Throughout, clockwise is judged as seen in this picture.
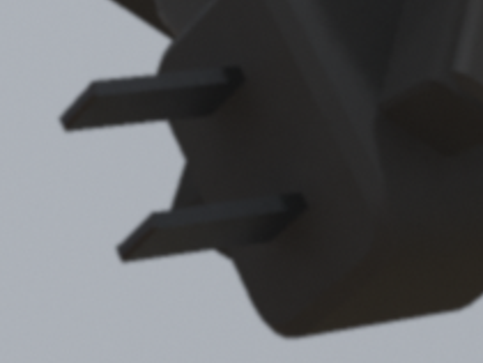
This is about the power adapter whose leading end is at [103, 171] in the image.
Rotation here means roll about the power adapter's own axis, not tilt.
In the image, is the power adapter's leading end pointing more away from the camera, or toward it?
toward
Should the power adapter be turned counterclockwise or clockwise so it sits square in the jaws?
clockwise
